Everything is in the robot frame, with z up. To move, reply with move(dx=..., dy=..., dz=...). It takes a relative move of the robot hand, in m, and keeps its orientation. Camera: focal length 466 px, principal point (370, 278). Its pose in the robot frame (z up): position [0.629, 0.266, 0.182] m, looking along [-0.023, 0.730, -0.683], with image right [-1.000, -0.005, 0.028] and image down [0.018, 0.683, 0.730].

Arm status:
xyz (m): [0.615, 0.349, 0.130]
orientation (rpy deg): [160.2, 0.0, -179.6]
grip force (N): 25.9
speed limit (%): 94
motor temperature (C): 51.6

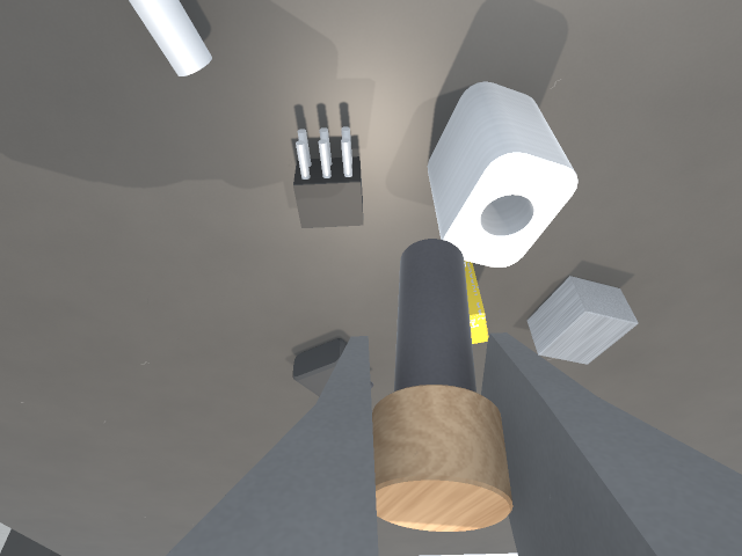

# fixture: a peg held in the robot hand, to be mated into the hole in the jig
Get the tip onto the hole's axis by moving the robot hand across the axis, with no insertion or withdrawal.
move(dx=-0.029, dy=0.010, dz=0.000)
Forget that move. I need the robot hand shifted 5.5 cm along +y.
move(dx=0.000, dy=0.055, dz=0.000)
